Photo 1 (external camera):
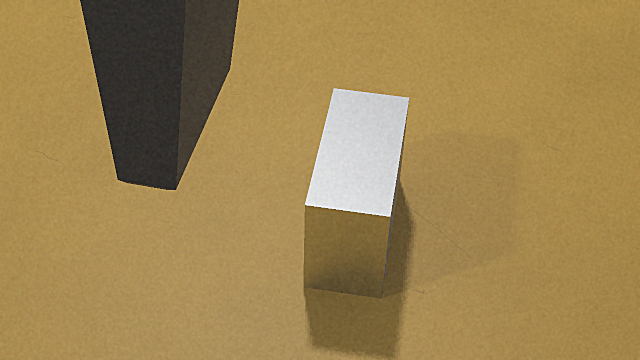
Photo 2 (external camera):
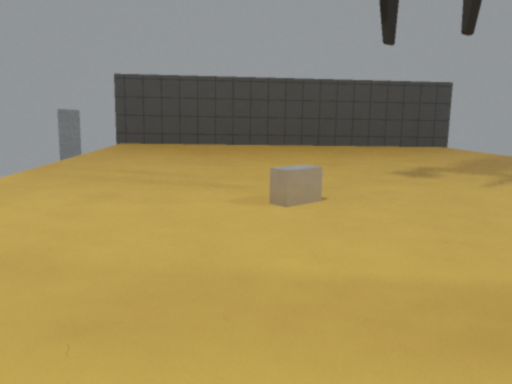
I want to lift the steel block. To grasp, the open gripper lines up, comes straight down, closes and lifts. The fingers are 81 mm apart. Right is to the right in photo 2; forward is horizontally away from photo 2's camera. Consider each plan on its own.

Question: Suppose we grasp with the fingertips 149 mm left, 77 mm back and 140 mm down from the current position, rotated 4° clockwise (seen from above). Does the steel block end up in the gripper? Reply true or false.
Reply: true

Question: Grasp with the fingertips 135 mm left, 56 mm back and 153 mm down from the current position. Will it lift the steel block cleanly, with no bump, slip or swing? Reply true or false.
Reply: true

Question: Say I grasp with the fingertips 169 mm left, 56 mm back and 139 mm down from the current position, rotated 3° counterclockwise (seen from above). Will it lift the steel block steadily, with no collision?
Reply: No

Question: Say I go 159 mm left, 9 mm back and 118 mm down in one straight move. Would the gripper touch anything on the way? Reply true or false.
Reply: false

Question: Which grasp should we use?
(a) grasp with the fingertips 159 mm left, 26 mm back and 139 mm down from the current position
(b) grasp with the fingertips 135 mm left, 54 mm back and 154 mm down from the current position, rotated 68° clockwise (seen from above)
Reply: (b)

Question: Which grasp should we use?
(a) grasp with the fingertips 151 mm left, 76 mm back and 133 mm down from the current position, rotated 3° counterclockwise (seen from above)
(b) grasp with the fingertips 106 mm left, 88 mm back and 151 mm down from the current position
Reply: (a)

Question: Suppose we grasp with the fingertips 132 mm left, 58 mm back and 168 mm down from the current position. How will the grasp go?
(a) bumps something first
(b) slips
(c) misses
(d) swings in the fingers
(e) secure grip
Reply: a

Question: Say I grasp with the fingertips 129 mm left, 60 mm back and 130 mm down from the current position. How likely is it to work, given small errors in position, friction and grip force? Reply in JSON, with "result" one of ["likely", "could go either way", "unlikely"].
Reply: {"result": "likely"}

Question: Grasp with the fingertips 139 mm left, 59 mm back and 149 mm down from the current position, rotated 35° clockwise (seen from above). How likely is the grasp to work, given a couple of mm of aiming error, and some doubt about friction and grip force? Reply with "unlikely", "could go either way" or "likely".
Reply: likely
